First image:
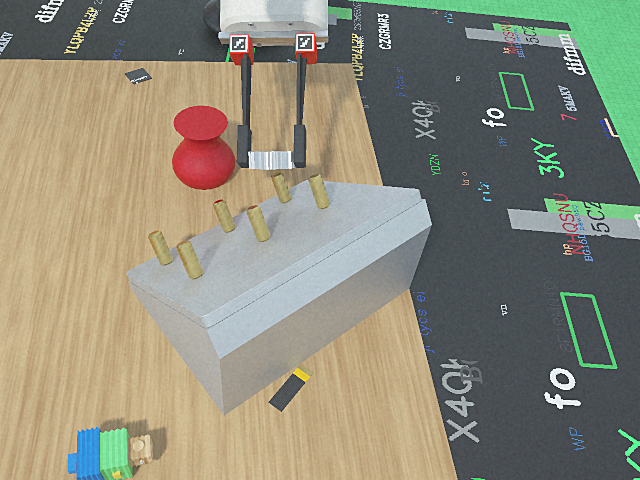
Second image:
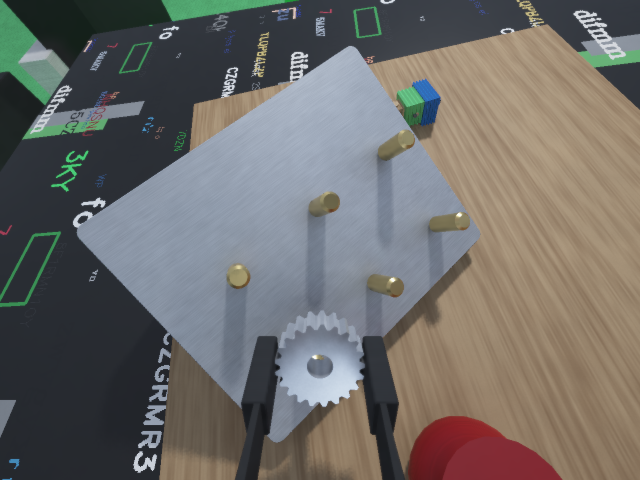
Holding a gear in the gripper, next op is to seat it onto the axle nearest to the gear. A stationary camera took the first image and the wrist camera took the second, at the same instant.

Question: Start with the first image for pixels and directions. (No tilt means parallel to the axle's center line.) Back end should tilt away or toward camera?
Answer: toward
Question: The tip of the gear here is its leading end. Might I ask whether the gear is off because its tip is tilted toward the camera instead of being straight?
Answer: Yes
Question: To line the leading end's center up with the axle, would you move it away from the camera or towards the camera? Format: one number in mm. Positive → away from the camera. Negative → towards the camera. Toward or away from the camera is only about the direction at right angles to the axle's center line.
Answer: 12
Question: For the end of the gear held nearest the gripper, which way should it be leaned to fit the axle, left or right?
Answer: left
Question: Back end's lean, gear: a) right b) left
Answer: a
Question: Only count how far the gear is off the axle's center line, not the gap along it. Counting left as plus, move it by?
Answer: -2 mm
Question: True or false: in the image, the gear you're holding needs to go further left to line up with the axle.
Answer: False
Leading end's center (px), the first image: (271, 168)
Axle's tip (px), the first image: (276, 173)
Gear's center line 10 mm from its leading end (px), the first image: (271, 156)
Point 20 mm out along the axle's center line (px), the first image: (268, 152)
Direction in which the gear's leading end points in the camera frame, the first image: [0.01, 0.98, 0.18]
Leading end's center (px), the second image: (320, 348)
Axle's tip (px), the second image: (316, 367)
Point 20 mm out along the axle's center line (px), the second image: (328, 384)
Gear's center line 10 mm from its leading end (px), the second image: (320, 360)
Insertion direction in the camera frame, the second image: [-0.28, 0.03, 0.96]
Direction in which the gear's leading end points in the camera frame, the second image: [0.00, -0.19, 0.98]
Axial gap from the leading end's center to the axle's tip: 8 mm
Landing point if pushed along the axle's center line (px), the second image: (315, 343)
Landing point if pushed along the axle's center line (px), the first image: (275, 176)
